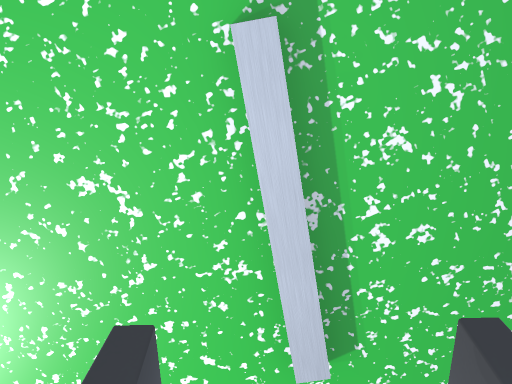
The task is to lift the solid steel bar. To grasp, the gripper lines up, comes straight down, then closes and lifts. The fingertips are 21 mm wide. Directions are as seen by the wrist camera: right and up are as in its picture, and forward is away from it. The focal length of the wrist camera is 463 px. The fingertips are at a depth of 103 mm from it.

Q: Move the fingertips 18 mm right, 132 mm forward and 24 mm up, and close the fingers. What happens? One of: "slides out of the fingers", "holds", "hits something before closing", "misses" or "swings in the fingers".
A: holds
